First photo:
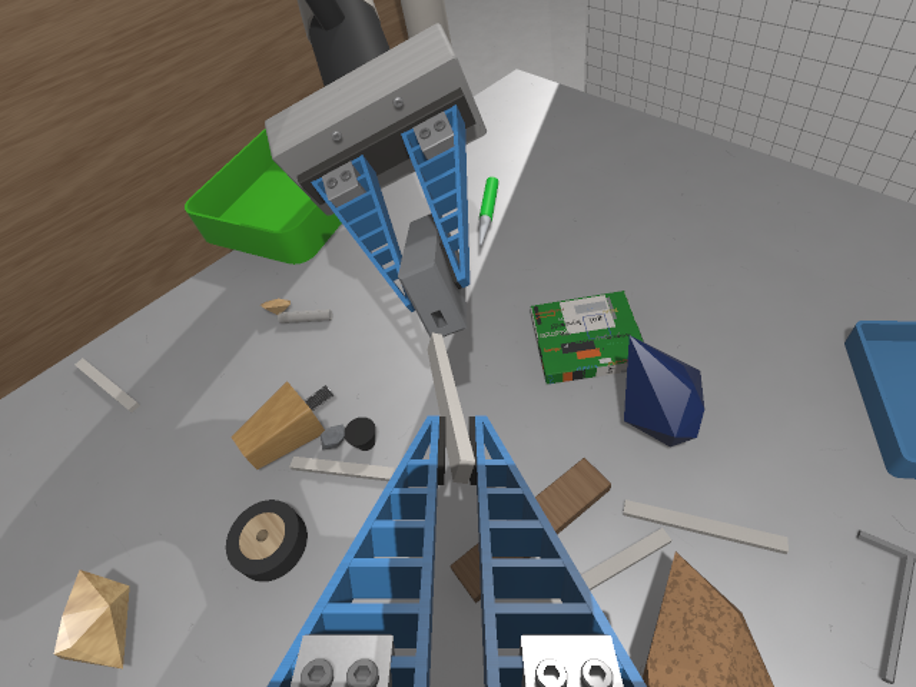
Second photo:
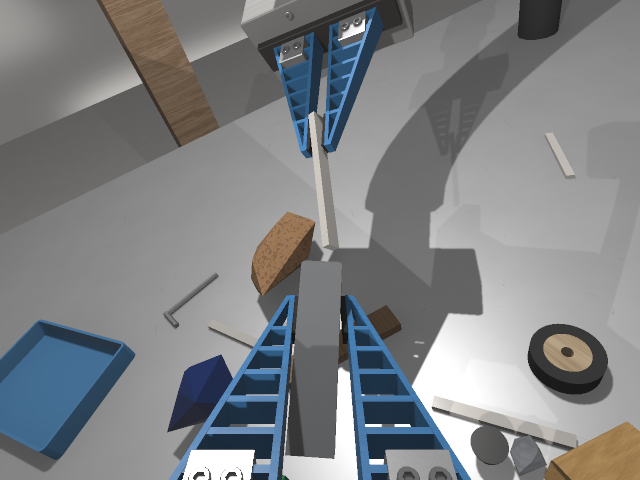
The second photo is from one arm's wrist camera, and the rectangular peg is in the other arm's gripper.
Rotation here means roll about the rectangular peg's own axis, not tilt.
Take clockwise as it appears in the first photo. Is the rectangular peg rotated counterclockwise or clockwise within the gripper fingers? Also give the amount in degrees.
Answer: 15° clockwise
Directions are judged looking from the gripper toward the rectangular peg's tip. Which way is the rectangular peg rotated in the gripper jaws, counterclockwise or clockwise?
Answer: Clockwise
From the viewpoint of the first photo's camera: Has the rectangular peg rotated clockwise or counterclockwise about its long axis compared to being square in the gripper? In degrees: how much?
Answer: 15° clockwise
